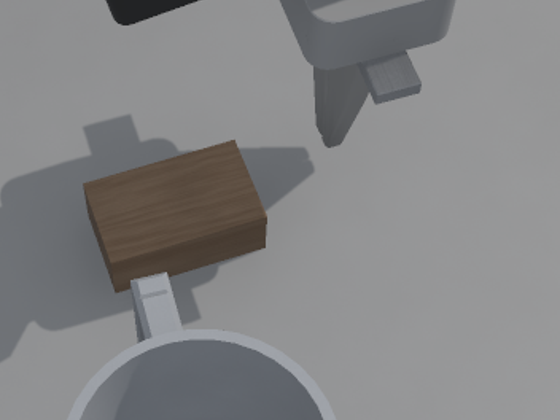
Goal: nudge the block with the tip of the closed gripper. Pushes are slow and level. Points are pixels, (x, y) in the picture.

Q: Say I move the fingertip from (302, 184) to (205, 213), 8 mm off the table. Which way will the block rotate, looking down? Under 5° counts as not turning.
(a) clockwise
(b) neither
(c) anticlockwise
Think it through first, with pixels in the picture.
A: In the picture, it goes mostly left.
The center of mass is at (175, 216). Projected to the push's height, it's at (175, 222).
The push's line passes through the center of mass.
Pushing left, through the center of mass, slides it with almost no turn.
Answer: b
